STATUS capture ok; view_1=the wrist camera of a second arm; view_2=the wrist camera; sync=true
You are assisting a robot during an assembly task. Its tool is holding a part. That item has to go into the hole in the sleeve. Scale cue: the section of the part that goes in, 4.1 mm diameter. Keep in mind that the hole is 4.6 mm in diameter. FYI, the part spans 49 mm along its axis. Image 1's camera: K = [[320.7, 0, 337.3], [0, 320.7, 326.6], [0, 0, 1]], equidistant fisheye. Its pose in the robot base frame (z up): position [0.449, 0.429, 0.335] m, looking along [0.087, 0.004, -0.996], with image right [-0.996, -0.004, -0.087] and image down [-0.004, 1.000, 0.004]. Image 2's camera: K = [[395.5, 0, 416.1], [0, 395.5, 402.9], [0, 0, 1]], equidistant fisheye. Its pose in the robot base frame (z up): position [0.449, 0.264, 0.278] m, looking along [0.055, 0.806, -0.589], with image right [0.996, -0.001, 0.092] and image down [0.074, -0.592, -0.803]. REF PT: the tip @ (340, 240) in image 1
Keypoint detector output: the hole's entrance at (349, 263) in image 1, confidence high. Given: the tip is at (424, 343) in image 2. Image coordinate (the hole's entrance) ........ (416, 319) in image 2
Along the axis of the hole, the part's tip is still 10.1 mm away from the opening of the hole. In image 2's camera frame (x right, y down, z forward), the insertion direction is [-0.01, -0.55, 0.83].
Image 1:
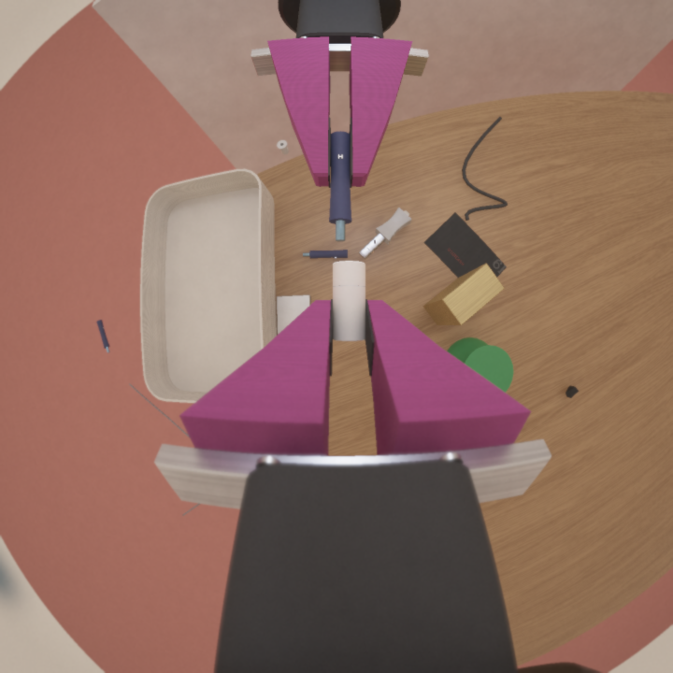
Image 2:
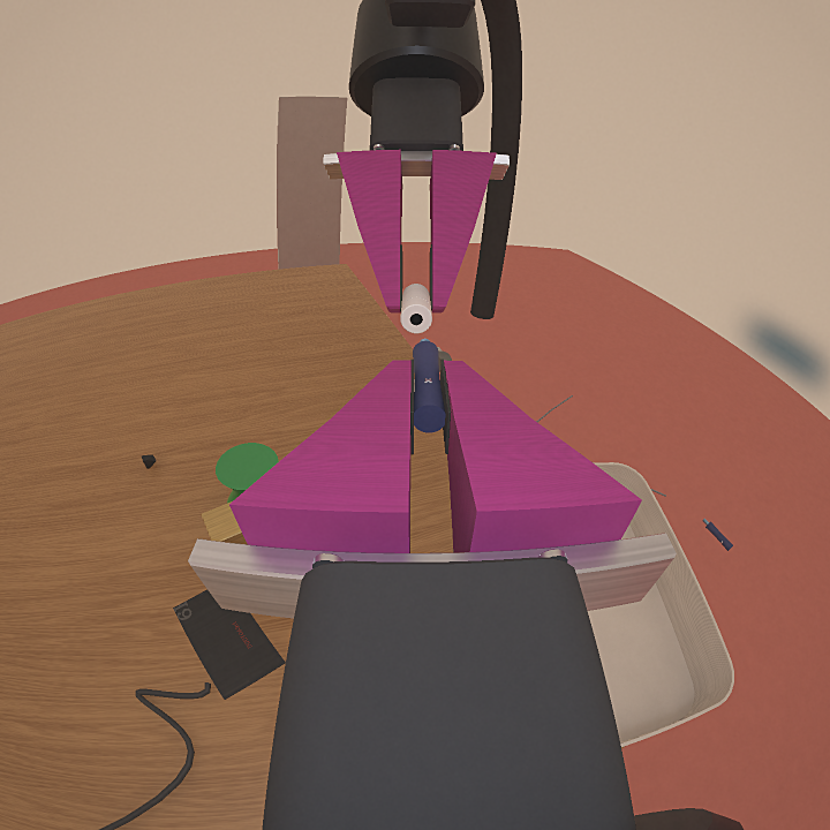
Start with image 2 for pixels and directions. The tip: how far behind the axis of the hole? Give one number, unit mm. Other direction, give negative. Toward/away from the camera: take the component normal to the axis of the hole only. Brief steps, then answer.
Image 2: tip at (424, 343), hole at (416, 319)
Image 1: tip at (340, 240), hole at (349, 263)
Let g be the gap along the axis, d the offset away from image 2's camera, and s the offset to the right in image 2
s ≈ 2.9 mm
In image 2 it looks 8.9 mm out along the axis: 0.37 g + 0.93 d - 0.02 s = 8.9
In image 1 it looks 9.2 mm out along the axis: 0.99 g - 0.15 d + 0.01 s = 9.2
Solving: g = 10.1 mm, d = 5.6 mm
=> +5.6

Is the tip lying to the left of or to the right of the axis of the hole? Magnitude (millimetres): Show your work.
Tip at (424, 343), hole at (416, 319)
Gap along the axis ≈ 10.1 mm
Pushed straight in, it lands at (424, 332)
Its miss has a component of 7.5 px to the right
Scale that way ≈ 2.54 px/mm
Offset = 7.5 / 2.54 = 3.0 mm
=> 3.0 mm right
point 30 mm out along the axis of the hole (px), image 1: (348, 189)
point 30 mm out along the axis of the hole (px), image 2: (416, 353)
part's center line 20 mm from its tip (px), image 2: (426, 368)
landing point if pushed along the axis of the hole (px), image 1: (340, 265)

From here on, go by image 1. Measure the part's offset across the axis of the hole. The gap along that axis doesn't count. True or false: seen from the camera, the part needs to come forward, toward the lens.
True

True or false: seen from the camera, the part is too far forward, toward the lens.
False
